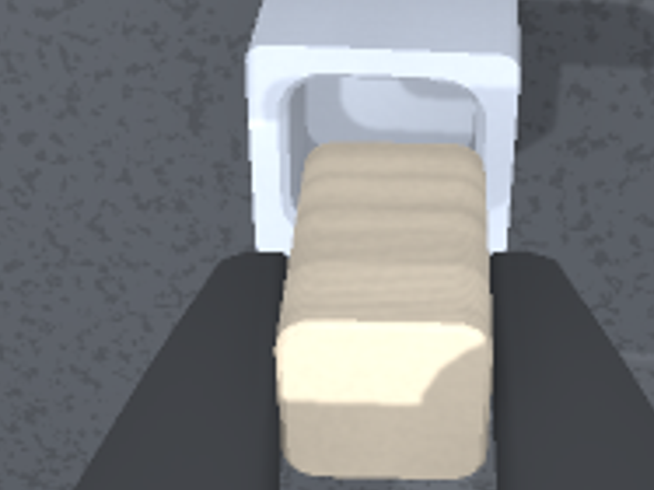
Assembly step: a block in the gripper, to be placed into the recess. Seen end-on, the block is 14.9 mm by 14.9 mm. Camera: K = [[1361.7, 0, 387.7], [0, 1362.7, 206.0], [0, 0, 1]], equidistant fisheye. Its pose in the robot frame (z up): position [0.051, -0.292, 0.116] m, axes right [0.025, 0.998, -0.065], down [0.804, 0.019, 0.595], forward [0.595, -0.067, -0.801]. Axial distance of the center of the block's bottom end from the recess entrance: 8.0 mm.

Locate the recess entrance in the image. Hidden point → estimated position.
(381, 163)

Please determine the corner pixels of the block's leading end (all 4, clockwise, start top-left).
(309, 143), (480, 146), (474, 283), (314, 279)

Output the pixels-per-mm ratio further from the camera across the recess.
9.2

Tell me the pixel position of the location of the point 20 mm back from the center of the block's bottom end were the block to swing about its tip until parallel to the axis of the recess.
(377, 380)

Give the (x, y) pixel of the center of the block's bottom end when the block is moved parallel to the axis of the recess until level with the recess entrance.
(400, 161)

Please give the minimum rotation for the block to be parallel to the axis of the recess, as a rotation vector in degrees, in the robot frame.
[2, 3, 0]

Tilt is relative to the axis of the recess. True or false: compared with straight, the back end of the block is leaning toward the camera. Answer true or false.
true

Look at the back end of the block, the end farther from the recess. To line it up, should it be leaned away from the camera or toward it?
Away

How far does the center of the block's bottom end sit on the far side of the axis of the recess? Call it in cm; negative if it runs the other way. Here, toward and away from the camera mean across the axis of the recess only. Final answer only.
-0.05

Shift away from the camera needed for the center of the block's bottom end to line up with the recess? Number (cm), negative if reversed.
0.05

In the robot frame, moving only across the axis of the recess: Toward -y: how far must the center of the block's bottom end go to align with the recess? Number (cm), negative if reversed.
0.17

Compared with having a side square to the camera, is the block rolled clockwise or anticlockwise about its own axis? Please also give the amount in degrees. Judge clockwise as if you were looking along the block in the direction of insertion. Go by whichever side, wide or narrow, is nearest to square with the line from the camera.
Anticlockwise, 2.6 deg

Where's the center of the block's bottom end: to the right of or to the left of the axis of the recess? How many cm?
Right, 0.17 cm

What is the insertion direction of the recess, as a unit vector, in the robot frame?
[0.00, 0.00, -1.00]

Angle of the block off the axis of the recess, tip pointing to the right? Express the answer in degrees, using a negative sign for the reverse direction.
-1.4
